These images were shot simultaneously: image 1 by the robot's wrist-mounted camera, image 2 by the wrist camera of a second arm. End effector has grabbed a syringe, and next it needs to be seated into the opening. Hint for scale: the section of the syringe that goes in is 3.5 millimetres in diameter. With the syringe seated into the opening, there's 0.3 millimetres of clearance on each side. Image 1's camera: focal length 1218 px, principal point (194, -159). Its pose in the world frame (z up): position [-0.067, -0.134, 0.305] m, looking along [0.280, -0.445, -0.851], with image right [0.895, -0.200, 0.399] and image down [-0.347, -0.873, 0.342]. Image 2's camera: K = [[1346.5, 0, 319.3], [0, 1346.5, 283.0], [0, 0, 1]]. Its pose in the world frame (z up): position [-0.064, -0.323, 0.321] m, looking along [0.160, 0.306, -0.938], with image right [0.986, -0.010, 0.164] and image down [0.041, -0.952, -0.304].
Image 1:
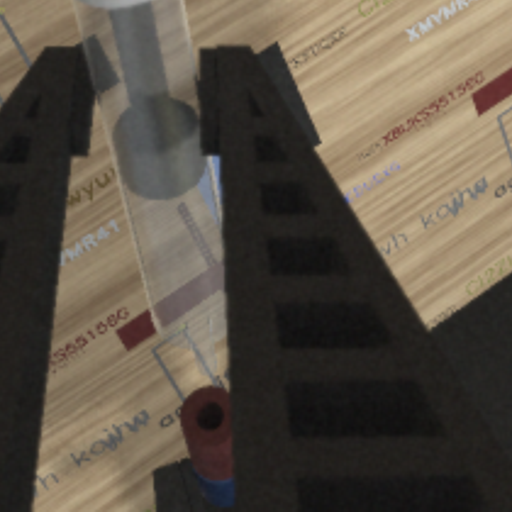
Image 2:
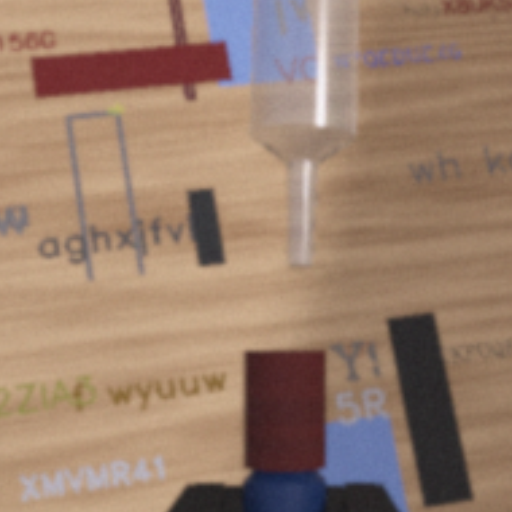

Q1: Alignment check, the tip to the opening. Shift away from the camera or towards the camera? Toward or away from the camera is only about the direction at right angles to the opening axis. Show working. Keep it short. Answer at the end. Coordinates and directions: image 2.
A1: Image 2: tip at (299, 266), opening at (284, 350)
Image 1: tip at (207, 366), opening at (209, 415)
Let g be the gap along the axis, d the offset away from image 2's camera, and s the offset to the right in image 2
s ≈ 1.6 mm
In image 2 it looks 9.1 mm out along the axis: 1.0 g + 0.01 d = 9.1
In image 1 it looks 6.2 mm out along the axis: 0.4 g + 0.91 d + 0.07 s = 6.2
Solving: g = 9.1 mm, d = 2.7 mm
=> towards
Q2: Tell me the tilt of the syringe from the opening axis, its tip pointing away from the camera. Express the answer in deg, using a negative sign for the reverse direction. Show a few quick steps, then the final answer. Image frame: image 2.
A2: If it were straight, the syringe would be seen about 93° from end-on
It's seen about 98° from end-on
Its rear end leans 98 - 93 = 5° away from the camera, so its tip points towards the camera
=> -5
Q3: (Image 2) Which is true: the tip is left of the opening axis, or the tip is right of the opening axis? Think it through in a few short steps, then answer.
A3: Tip at (299, 266), opening at (284, 350)
Gap along the axis ≈ 9.1 mm
Pushed straight in, it lands at (299, 350)
Its miss has a component of 14.9 px right
Scale that way ≈ 9.35 px/mm
Offset = 14.9 / 9.35 = 1.6 mm
=> right
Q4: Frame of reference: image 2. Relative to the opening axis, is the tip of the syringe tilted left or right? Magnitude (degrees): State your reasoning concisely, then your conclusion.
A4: Tip at (299, 266)
20 mm back along its center line: (303, 86)
If it were straight, that would be at (299, 83)
The difference has a component of 4.1 px right
At about 9.13 px/mm, that's 4.1 / 9.13 = 0.4 mm
Its rear end leans asin(0.4 / 20) = 1° that way, so its tip points left
=> left, 1°
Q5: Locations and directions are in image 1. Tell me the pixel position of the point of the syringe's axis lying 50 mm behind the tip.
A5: (157, 137)
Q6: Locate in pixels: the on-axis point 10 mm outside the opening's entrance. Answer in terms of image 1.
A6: (201, 385)
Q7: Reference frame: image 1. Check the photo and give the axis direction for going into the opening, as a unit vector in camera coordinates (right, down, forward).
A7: [0.12, 0.74, 0.66]
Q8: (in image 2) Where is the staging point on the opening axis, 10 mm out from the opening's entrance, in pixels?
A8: (284, 256)
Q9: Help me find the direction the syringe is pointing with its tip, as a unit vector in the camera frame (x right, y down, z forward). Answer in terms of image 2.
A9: [-0.02, 0.99, -0.13]
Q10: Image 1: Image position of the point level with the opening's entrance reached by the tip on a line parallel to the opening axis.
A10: (213, 394)
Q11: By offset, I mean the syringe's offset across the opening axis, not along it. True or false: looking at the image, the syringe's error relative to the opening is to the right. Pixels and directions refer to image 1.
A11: True
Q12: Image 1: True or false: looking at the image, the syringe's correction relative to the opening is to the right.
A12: False
